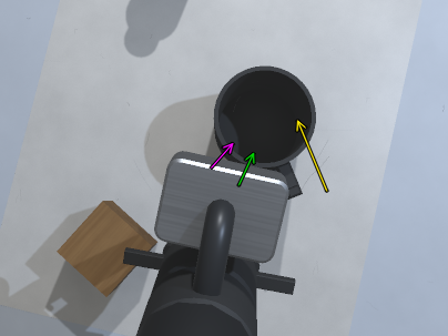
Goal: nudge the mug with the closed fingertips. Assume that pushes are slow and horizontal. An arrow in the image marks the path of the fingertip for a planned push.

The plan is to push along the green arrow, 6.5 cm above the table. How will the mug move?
It slides along with almost no turn.
